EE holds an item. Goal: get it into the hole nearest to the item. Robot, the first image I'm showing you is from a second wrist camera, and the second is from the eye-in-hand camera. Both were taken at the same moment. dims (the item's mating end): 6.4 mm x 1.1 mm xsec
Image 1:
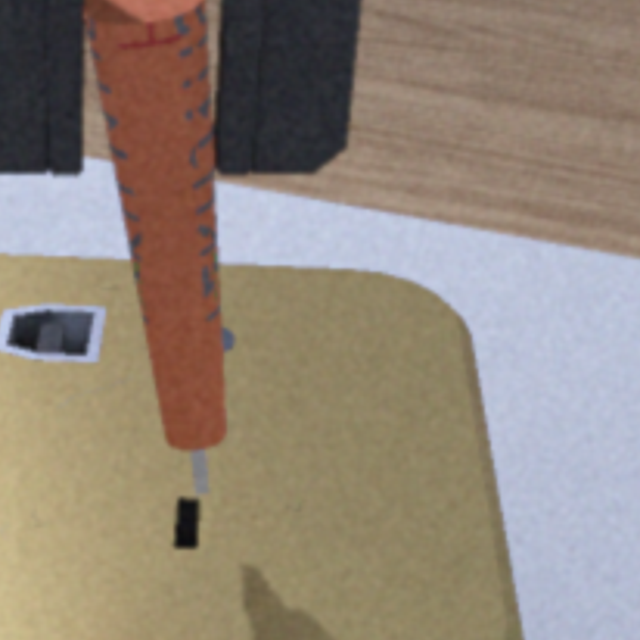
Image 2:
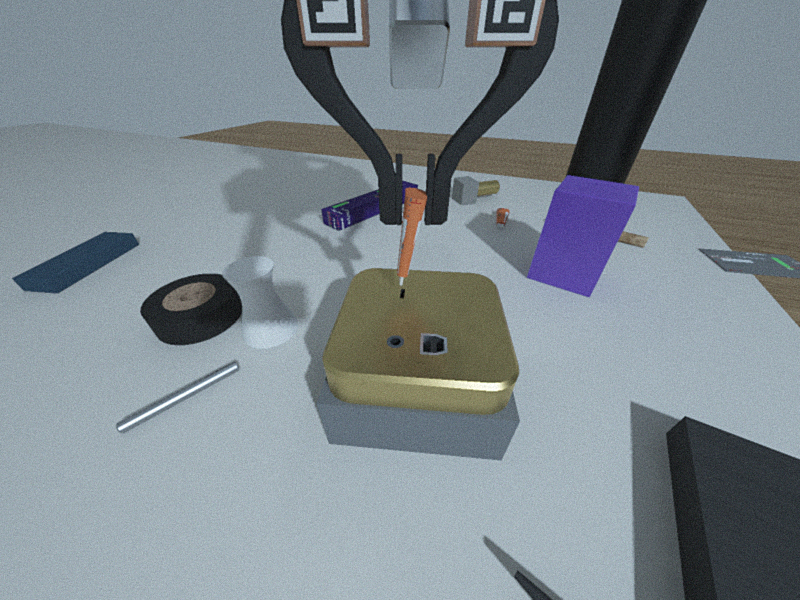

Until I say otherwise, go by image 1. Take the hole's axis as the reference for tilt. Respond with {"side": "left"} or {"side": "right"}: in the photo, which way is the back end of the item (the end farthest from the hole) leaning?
{"side": "left"}

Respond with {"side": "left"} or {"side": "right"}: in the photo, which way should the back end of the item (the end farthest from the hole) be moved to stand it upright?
{"side": "right"}

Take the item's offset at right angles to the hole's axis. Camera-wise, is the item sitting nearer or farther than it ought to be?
nearer

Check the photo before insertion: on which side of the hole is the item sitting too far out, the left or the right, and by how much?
The right, 0.8 mm

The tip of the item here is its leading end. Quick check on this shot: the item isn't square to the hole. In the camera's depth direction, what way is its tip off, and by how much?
Away from the camera, 3°

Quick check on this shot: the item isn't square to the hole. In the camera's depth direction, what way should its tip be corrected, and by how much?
Toward the camera, 3°

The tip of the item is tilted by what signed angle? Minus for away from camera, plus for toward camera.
-3°
